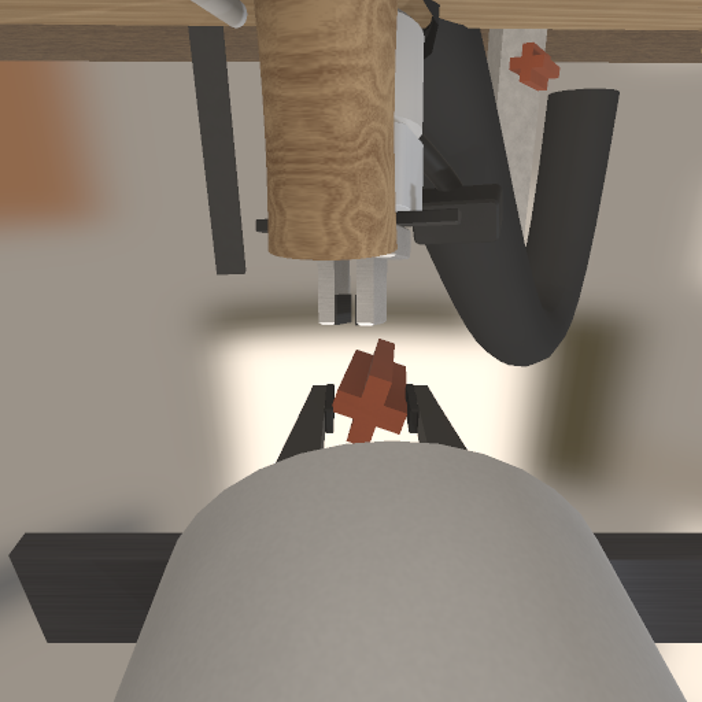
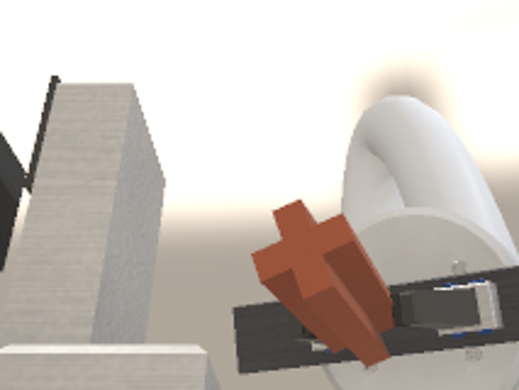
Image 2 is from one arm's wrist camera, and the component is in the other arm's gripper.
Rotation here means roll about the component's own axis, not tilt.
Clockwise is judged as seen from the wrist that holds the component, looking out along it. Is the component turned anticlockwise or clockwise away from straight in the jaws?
clockwise
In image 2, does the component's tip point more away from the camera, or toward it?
toward
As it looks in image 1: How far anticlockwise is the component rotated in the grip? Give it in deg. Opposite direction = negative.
-18
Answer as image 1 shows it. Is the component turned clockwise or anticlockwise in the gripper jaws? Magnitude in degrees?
clockwise, 18 degrees
